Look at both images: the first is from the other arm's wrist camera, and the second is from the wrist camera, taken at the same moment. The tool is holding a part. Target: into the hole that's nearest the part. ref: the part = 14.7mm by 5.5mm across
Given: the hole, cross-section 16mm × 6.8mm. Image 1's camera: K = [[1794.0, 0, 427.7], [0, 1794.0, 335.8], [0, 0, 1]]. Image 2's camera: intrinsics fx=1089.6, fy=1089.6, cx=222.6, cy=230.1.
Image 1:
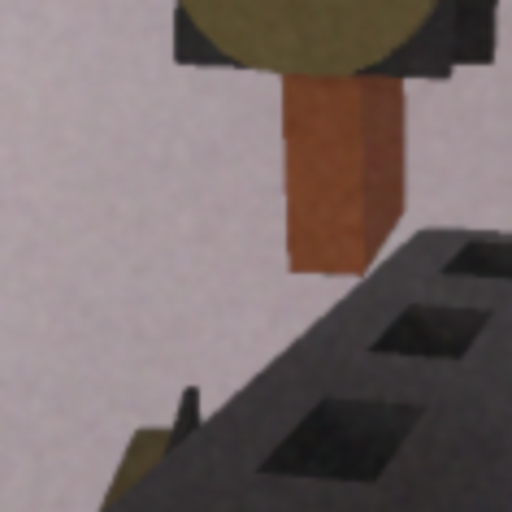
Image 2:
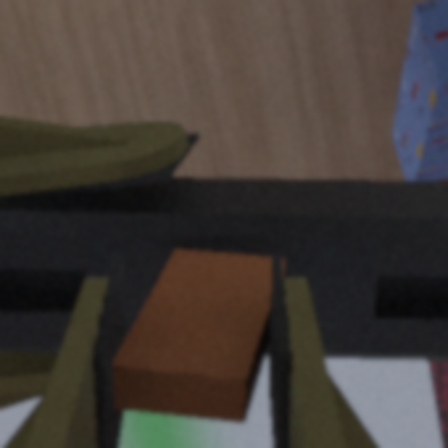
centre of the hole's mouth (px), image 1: [433, 330]
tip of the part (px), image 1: [349, 241]
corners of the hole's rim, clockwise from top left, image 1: [409, 304], [495, 310], [461, 359], [365, 352]
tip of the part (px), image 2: [229, 272]
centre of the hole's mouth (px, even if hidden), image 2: [230, 294]
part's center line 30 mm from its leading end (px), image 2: [179, 391]
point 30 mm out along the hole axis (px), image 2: [223, 415]
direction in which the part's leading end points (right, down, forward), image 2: [0.19, -0.39, 0.90]
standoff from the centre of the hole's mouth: 0.0063 m
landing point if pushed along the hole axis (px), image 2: [231, 252]
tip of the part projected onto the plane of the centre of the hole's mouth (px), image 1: [347, 323]

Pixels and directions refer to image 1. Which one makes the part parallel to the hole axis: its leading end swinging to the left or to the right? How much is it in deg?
left, 2 deg

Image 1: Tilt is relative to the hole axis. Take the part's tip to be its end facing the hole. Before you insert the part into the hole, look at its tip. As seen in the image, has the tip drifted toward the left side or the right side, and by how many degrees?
The right side, 2 degrees

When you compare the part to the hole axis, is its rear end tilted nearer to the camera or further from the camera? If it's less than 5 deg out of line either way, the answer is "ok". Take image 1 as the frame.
nearer

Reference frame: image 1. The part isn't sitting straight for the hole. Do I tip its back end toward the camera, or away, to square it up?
Away

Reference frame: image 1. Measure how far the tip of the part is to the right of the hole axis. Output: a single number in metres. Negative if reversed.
-0.0064

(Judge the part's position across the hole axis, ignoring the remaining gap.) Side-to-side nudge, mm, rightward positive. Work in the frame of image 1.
6.4 mm

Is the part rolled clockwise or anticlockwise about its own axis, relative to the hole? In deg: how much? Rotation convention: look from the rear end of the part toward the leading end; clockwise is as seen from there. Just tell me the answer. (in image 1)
0 deg

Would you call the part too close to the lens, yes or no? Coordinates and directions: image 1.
No

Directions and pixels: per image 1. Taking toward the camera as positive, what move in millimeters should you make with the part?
1.3 mm

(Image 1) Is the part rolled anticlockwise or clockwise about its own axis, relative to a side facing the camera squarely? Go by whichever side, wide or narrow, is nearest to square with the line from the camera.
clockwise
